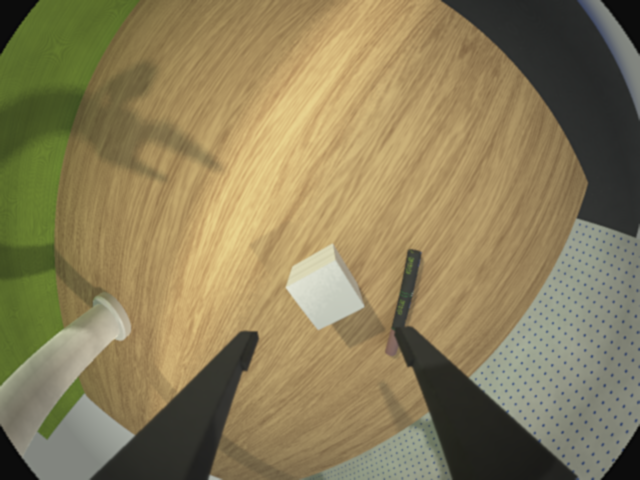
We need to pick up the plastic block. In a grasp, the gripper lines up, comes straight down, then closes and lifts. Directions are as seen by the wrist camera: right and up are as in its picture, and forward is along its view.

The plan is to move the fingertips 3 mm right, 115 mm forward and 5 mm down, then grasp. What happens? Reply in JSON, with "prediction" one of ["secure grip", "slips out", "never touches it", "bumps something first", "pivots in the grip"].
{"prediction": "secure grip"}

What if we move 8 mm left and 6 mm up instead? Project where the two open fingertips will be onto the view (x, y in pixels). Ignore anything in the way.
(241, 322) and (378, 320)

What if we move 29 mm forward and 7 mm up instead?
(270, 304) and (379, 301)

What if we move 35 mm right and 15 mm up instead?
(335, 305) and (460, 294)

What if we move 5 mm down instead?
(259, 344) and (392, 341)

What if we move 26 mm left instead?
(209, 329) and (338, 333)

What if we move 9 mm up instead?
(257, 315) and (395, 312)

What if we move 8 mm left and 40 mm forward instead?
(262, 309) and (362, 307)

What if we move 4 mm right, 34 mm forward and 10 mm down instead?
(280, 329) and (383, 325)
